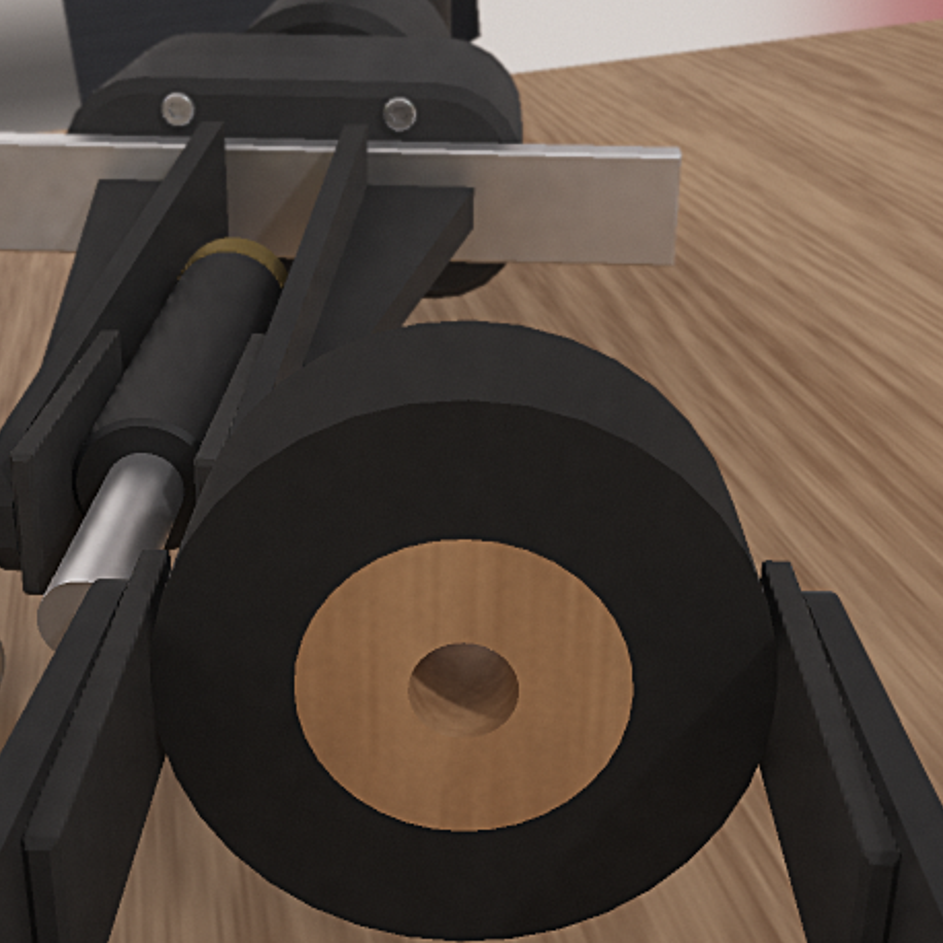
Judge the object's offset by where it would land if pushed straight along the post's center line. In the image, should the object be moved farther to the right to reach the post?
No

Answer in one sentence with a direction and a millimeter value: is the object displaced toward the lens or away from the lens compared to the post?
It is displaced 11.8 mm toward the lens.

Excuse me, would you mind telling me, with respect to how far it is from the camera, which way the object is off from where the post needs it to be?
Too near the camera

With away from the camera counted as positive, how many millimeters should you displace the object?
11.8 mm
